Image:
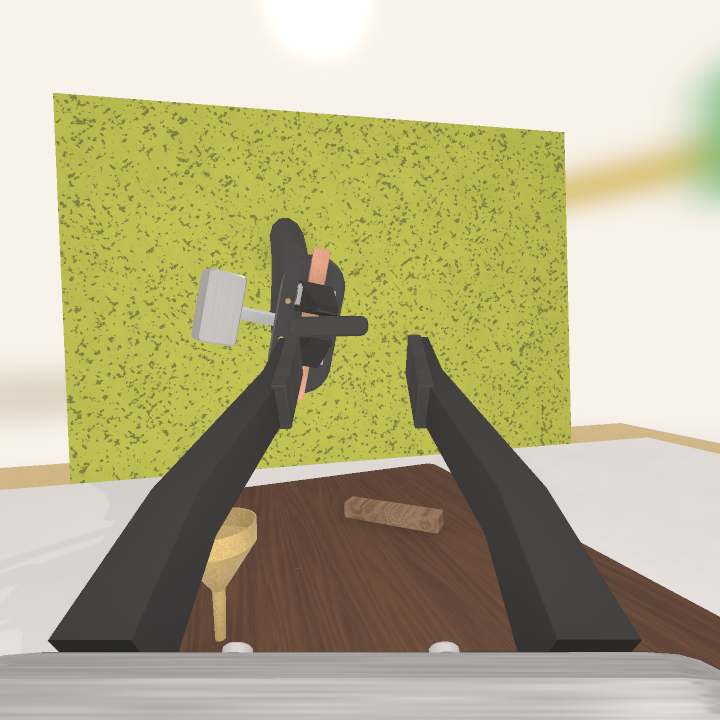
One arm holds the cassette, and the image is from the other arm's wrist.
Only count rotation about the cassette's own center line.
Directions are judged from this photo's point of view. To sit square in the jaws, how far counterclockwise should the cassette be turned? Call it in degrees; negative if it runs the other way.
-12
